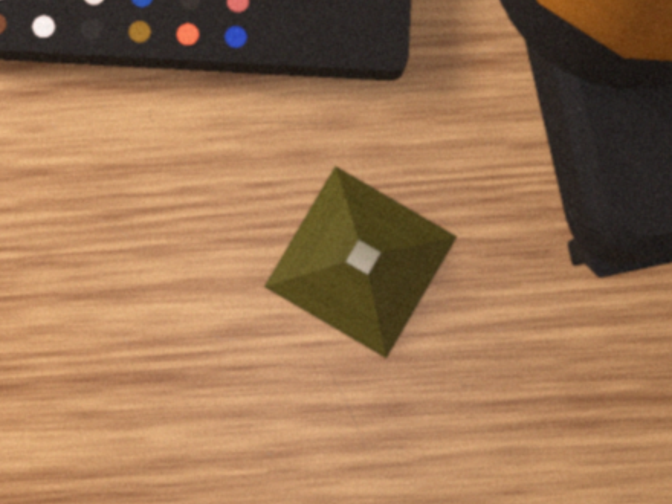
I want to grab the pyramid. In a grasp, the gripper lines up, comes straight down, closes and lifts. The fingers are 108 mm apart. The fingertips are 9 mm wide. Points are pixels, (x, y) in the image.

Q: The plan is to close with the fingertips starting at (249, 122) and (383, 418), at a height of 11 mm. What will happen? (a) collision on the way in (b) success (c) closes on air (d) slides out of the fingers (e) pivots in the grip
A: d
